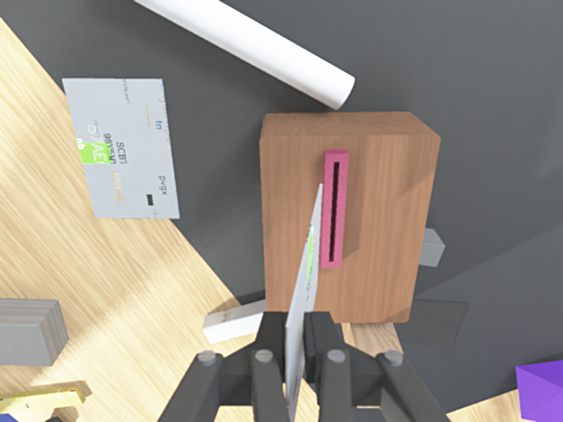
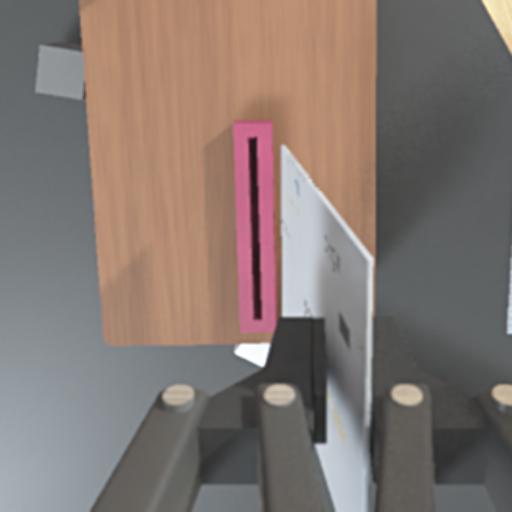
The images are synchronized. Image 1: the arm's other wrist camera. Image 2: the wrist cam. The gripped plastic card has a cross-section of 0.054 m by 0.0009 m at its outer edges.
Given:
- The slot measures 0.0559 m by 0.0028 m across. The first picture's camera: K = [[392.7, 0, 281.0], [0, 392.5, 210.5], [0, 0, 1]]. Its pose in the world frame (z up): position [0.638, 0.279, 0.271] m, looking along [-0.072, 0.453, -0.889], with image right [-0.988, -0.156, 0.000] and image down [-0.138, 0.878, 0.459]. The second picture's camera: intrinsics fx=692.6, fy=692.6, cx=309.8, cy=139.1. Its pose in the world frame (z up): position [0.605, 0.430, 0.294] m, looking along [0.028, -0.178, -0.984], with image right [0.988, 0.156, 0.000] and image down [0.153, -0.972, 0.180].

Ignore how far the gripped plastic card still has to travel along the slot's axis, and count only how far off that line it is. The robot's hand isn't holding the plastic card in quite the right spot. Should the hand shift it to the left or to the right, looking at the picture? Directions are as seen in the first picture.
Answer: It should shift it to the right.

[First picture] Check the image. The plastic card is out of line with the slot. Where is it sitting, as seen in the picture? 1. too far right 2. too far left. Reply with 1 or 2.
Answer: 2
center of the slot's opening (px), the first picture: [333, 215]
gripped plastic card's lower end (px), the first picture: [318, 237]
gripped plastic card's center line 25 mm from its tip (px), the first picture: [312, 269]
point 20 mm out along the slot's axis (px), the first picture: [339, 235]
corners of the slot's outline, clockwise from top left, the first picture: [333, 161], [339, 161], [333, 261], [328, 261]
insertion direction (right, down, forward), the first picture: [0.00, -0.46, 0.89]
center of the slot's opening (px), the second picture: [255, 230]
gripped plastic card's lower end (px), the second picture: [283, 244]
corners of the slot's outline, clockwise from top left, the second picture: [247, 137], [257, 136], [262, 319], [253, 320]
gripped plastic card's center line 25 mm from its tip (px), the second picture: [299, 279]
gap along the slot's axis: 18.3 mm
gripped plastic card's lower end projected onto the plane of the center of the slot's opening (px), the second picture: [285, 224]
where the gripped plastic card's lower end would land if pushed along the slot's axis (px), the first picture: [315, 218]
